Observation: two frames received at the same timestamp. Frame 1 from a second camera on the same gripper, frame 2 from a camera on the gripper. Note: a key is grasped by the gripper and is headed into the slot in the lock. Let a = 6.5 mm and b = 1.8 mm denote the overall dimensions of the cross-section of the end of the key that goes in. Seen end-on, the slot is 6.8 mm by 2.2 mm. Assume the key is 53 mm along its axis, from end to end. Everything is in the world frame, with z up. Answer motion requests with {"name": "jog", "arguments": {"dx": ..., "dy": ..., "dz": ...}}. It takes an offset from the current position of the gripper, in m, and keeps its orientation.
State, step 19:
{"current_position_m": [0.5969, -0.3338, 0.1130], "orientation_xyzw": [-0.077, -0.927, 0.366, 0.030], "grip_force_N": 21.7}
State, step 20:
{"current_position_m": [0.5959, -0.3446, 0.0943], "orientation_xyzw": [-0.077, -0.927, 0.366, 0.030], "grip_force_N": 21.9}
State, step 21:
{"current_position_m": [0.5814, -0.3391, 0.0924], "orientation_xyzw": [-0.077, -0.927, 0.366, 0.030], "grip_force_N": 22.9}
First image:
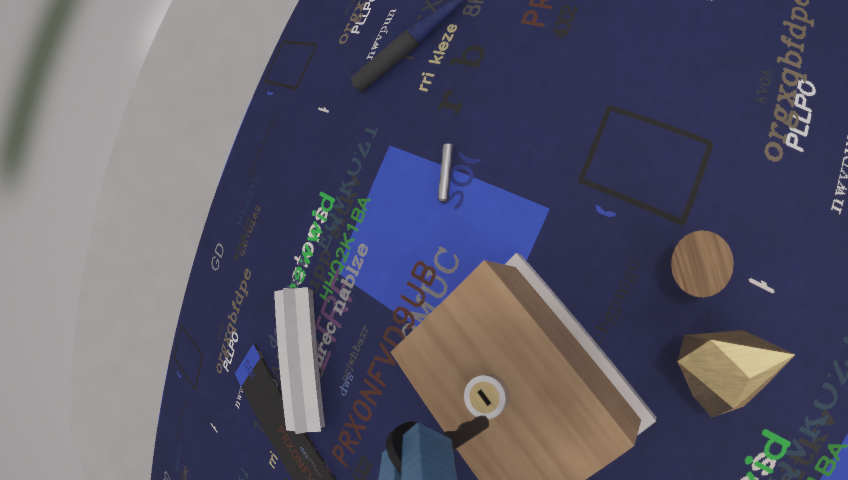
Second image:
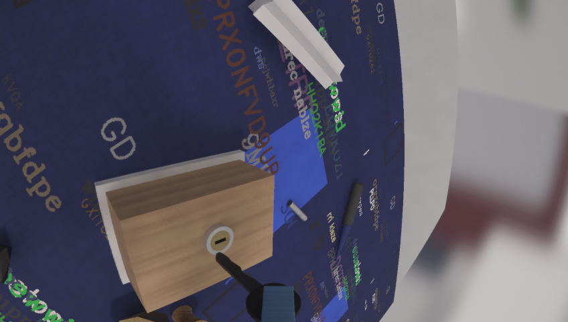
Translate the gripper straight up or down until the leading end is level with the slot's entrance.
{"name": "jog", "arguments": {"dx": 0.0000, "dy": 0.0000, "dz": -0.0092}}
